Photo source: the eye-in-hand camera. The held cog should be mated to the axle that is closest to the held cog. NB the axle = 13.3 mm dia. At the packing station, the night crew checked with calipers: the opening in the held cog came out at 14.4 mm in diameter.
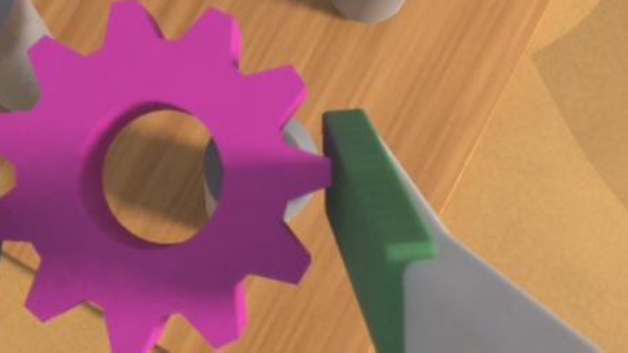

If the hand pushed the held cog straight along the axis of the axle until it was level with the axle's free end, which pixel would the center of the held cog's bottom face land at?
(168, 179)
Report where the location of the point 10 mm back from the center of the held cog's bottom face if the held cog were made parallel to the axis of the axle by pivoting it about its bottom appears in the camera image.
(163, 167)
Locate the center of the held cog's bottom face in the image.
(167, 176)
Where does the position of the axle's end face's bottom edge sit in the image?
(262, 205)
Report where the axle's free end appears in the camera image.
(261, 163)
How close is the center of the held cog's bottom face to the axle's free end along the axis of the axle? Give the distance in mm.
Unclear from nearly end-on: probably 0 to 8 mm. A look from the side would help.
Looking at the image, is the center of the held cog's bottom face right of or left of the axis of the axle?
Left
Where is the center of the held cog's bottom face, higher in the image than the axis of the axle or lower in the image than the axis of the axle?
Lower
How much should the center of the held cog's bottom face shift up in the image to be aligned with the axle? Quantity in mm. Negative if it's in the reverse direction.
+1.7
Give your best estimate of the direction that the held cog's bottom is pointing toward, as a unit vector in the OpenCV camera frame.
[0.12, 0.17, 0.98]
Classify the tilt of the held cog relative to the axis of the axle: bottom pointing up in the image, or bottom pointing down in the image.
Up
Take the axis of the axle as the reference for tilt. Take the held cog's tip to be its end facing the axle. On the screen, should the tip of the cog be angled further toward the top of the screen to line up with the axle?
No
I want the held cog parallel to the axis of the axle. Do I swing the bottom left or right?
Left
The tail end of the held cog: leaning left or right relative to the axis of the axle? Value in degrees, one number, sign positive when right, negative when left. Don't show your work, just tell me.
-5
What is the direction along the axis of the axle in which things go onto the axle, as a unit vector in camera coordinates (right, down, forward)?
[0.04, 0.25, 0.97]
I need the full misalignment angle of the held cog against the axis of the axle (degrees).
6
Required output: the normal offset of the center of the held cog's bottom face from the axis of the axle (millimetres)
10.7
